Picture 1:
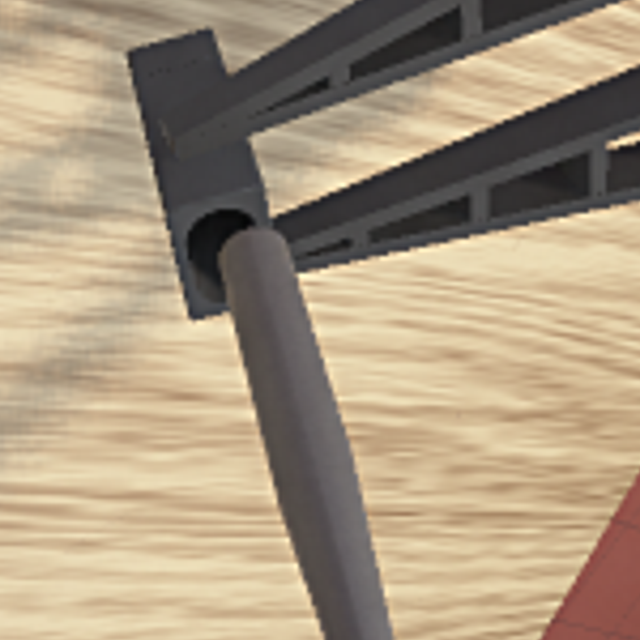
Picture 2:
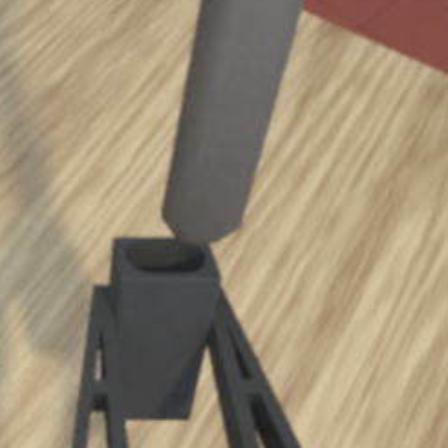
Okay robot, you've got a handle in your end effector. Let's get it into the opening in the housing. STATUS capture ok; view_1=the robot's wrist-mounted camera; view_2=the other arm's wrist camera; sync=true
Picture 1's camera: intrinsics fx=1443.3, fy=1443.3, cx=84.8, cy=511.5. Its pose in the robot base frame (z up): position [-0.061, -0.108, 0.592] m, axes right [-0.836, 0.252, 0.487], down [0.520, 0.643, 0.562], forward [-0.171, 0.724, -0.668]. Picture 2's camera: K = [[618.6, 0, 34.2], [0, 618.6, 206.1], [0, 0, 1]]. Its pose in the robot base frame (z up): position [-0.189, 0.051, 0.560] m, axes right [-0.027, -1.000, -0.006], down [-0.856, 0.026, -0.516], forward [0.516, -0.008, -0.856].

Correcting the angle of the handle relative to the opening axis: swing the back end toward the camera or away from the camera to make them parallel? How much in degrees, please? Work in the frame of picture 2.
1° toward

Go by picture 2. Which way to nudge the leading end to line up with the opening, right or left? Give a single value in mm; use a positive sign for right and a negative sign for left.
-5

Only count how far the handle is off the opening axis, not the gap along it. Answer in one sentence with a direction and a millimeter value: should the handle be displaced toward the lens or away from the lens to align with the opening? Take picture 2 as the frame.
It should be displaced 2 mm away from the lens.

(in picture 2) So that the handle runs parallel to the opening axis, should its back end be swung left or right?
Left

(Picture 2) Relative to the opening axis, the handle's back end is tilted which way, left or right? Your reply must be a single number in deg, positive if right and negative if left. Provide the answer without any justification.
2
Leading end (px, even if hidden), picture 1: (252, 259)
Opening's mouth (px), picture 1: (226, 257)
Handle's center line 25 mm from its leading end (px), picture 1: (285, 373)
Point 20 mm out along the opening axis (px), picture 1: (251, 346)
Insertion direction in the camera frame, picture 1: [-0.10, -0.71, 0.69]
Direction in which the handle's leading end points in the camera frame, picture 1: [-0.08, -0.69, 0.72]
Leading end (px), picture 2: (197, 234)
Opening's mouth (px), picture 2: (165, 256)
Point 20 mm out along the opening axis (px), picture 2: (178, 174)
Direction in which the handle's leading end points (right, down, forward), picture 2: [-0.04, 0.83, 0.56]
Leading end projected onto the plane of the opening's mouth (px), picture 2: (191, 266)
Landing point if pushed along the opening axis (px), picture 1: (242, 225)

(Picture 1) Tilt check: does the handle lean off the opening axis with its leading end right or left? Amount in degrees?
1° right
